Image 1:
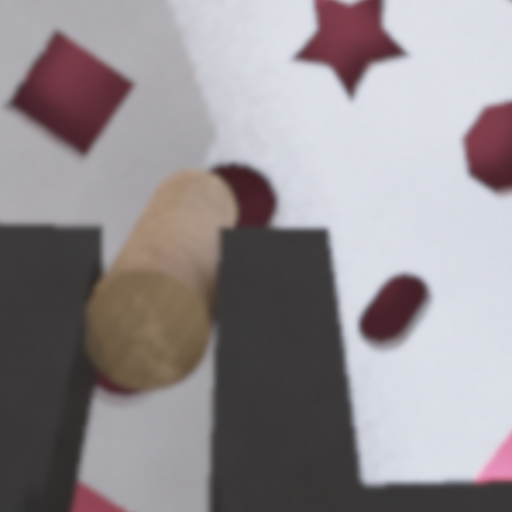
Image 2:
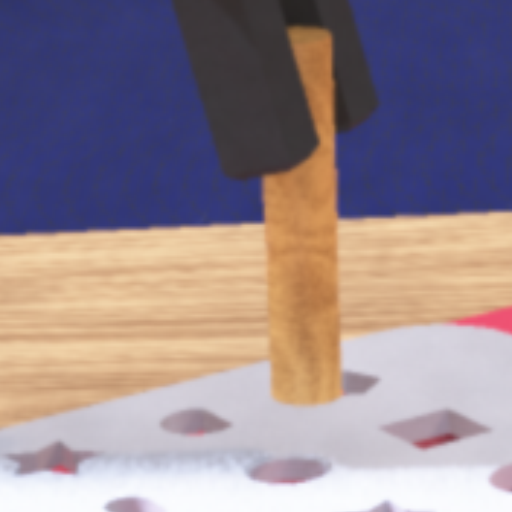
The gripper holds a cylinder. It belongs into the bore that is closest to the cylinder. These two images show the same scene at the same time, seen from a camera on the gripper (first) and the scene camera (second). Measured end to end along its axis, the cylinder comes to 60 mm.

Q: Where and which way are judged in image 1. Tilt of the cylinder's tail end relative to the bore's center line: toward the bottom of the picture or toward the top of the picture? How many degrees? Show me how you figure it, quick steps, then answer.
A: Tip at [192, 211]
50 mm back along its center line: [156, 304]
If it were straight, that would be at [173, 318]
The difference has a component of 14.4 px toward the top of the picture
At about 9.74 px/mm, that's 14.4 / 9.74 = 1.5 mm
Its tail end leans asin(1.5 / 50) = 2° that way, so its tip points toward the bottom of the picture
Answer: 2° up
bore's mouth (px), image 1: [233, 207]
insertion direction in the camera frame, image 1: [0.00, 0.01, 1.00]
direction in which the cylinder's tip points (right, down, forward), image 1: [0.04, 0.04, 1.00]
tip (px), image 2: [306, 394]
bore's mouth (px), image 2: [287, 468]
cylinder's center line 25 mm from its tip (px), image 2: [301, 246]
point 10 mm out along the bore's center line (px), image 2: [283, 410]
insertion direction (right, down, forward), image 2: [0.09, 0.97, 0.22]
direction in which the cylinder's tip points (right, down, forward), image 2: [0.05, 0.98, 0.21]
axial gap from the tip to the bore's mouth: 11.0 mm
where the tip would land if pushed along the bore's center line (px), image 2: [311, 458]
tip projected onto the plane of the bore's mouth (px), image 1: [195, 195]
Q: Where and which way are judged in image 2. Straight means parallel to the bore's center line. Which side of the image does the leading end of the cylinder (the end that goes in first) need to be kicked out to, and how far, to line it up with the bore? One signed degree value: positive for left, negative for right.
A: -2°
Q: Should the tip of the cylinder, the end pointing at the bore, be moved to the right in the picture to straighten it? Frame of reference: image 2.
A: Yes
